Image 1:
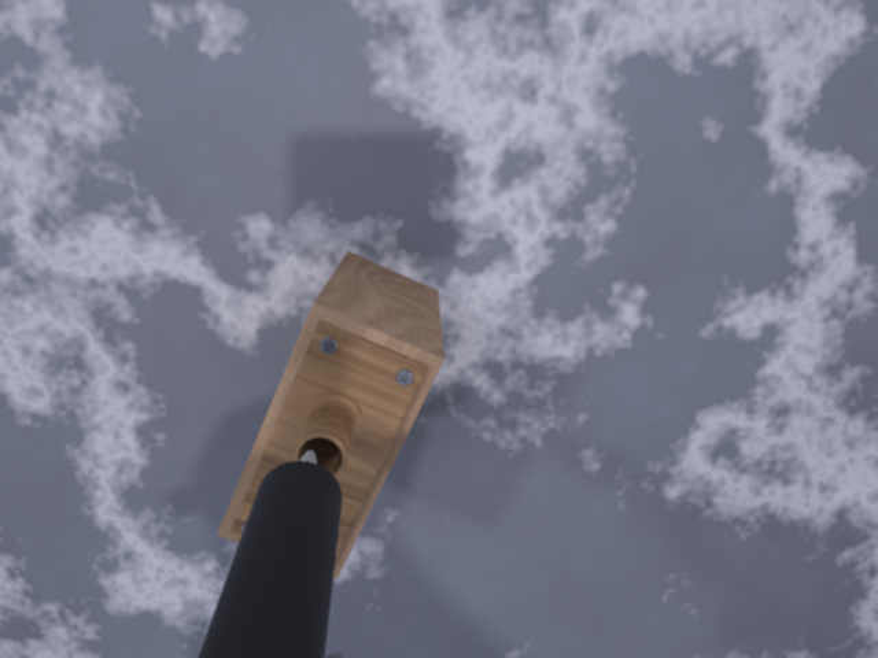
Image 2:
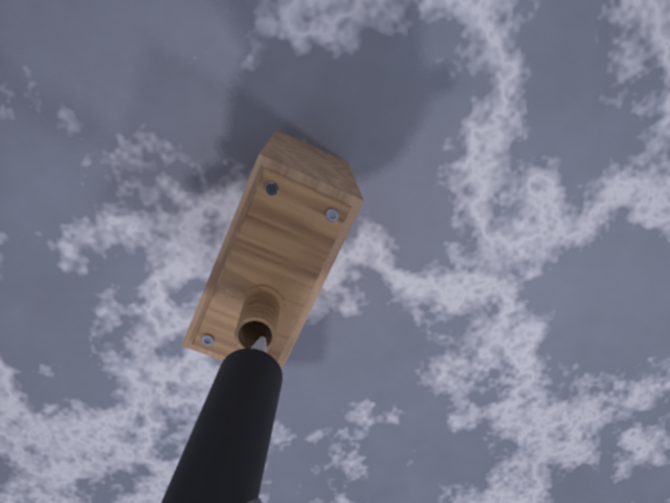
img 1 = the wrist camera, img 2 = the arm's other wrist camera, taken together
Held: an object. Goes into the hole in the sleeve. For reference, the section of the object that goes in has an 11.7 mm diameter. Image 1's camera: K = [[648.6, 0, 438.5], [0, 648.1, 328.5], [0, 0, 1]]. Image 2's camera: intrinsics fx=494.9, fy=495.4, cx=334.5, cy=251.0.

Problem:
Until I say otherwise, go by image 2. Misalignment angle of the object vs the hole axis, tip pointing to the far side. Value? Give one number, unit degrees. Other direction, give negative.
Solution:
-1.1
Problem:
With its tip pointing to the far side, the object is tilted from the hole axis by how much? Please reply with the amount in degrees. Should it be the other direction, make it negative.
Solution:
-1.1
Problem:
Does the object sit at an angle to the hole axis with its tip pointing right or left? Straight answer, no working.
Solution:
right
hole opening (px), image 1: [320, 457]
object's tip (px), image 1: [310, 454]
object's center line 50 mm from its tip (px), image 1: [283, 569]
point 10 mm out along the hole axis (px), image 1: [314, 475]
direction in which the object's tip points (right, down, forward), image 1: [-0.08, -0.28, 0.96]
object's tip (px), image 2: [262, 339]
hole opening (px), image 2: [255, 336]
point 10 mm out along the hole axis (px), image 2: [251, 350]
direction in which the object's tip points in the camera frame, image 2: [0.02, -0.33, 0.94]
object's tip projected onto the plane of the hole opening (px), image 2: [262, 339]
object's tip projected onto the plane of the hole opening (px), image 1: [310, 453]
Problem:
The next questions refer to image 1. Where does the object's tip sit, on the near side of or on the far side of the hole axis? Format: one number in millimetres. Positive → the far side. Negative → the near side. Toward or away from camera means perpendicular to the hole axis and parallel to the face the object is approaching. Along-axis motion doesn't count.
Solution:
-0.3
